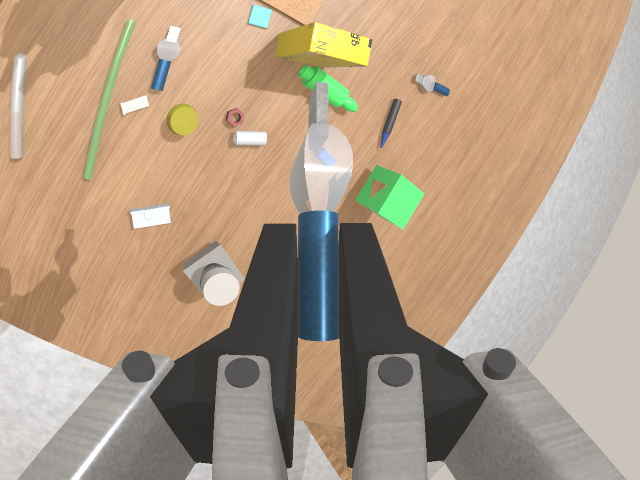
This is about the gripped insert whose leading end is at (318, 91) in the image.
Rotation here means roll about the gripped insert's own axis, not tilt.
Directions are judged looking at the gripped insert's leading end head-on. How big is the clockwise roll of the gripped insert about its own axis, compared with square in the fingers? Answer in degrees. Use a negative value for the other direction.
-12
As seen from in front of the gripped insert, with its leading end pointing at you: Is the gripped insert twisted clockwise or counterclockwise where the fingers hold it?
Counterclockwise
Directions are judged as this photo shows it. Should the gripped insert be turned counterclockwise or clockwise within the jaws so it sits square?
Counterclockwise
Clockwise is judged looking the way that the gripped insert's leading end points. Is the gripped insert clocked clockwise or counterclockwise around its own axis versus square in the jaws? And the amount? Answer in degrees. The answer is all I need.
Clockwise, 12 degrees
